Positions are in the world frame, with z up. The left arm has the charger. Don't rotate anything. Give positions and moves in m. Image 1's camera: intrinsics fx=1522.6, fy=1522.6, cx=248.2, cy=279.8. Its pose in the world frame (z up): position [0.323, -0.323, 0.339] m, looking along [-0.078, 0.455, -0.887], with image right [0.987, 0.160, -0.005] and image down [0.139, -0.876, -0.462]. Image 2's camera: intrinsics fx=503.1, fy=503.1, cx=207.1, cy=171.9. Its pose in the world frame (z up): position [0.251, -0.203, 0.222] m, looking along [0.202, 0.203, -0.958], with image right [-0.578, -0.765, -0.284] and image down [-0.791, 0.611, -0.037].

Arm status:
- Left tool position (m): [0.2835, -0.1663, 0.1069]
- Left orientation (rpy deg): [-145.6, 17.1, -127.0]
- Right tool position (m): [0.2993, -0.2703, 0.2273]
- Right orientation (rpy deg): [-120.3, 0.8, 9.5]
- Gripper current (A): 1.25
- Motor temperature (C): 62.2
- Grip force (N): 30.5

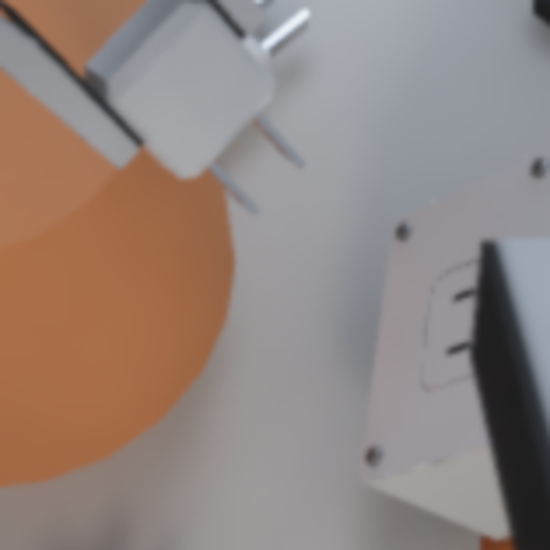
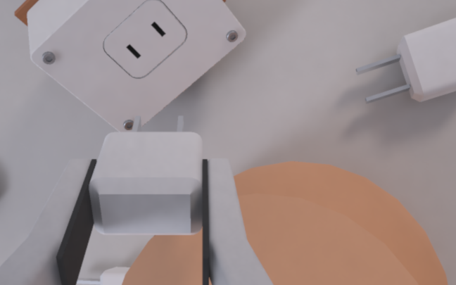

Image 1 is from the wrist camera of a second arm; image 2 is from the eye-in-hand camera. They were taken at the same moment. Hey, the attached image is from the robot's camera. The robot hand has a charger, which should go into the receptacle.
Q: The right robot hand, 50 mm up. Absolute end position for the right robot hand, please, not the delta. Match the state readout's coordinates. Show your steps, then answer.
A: Now at [0.2993, -0.2703, 0.2273]
Move by [0.0000, 0.0000, 0.0500]
x: 0.2993 + 0.0000 = 0.2993
y: -0.2703 + 0.0000 = -0.2703
z: 0.2273 + 0.0500 = 0.2773
Final answer: [0.2993, -0.2703, 0.2773]
